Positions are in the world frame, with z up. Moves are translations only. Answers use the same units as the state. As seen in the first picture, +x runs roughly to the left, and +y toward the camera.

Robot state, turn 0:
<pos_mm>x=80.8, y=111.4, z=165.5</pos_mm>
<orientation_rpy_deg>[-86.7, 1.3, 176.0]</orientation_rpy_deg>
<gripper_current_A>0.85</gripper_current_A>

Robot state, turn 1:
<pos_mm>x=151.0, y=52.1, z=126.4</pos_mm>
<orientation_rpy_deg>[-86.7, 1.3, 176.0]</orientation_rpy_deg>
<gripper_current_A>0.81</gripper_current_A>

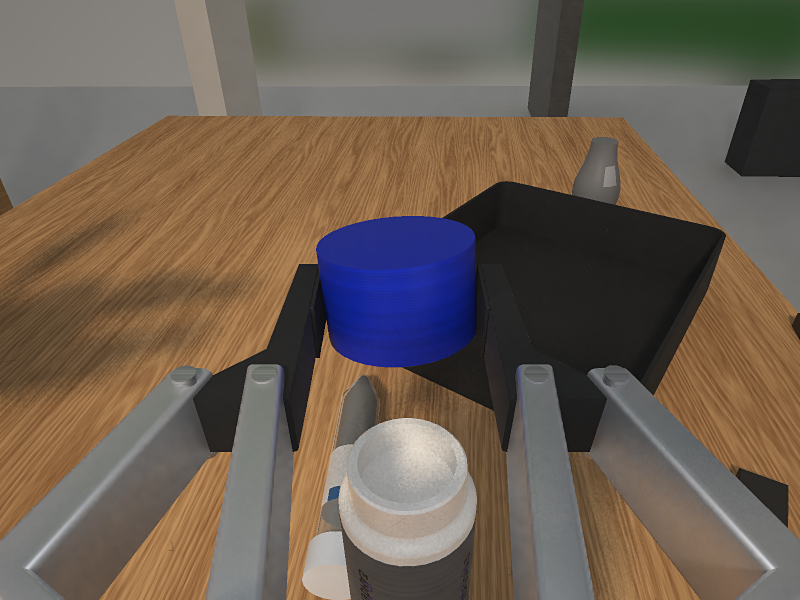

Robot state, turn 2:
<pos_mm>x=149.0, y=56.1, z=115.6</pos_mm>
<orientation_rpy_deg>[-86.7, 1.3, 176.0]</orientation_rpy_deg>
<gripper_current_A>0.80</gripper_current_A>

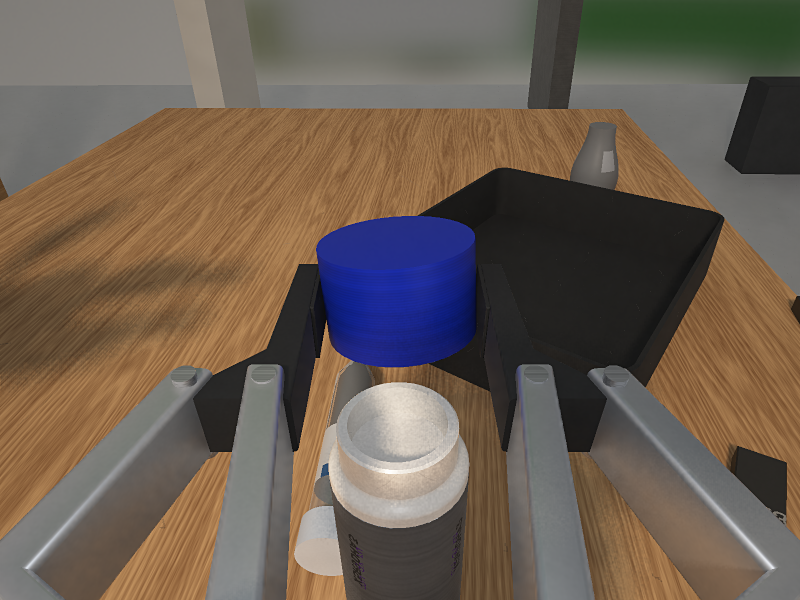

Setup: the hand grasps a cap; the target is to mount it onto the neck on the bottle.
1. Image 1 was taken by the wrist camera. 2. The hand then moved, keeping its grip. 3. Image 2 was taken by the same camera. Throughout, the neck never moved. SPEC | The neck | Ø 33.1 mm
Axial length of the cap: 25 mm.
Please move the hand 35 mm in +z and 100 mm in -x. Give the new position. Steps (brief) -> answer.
Now at x=149.0, y=56.1, z=115.6
Move by x=-100.0, y=0.0, z=35.0
x: 149.0 - 100.0 = 49.0
y: 56.1 + 0.0 = 56.1
z: 115.6 + 35.0 = 150.6
Final answer: x=49.0, y=56.1, z=150.6
